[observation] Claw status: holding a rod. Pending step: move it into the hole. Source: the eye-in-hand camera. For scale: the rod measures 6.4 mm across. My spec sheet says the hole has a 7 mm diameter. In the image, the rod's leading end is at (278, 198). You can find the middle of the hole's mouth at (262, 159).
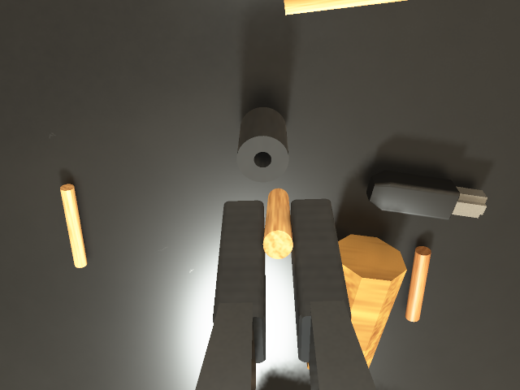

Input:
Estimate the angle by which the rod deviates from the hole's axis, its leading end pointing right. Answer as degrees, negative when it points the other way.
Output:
+1.2
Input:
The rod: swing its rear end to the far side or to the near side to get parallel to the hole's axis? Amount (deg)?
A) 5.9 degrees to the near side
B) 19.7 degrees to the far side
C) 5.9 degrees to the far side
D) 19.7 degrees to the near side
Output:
B
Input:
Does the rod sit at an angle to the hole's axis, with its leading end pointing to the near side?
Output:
No
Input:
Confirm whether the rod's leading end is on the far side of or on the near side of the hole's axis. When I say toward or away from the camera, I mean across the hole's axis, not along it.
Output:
Near side
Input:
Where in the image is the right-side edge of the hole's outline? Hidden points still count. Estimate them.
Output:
(271, 159)
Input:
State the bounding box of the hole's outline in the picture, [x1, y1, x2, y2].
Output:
[253, 151, 271, 167]
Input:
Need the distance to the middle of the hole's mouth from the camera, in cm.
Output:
19.5 cm
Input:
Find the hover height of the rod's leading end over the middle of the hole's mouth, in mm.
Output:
45
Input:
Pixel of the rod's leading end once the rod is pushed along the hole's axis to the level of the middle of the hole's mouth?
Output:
(275, 136)
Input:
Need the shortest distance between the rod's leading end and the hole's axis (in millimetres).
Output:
11
